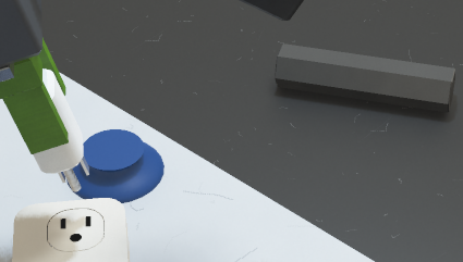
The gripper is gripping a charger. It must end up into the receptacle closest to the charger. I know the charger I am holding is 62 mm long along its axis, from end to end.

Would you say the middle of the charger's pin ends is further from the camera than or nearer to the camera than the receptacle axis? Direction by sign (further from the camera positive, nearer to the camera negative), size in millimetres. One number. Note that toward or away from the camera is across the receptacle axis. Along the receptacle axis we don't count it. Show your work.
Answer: Tip at (76, 181), receptacle at (75, 229)
Gap along the axis ≈ 23.6 mm
Pushed straight in, it lands at (81, 216)
Its miss has a component of 12.3 px further from the camera
Scale that way ≈ 1.34 px/mm
Offset = 12.3 / 1.34 = 9.2 mm
Answer: 9.2
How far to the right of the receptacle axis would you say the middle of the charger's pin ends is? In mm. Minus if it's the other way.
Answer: 4.1
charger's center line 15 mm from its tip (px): (65, 159)
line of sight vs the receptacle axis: 47°
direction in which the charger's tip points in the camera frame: [0.27, 0.73, 0.63]
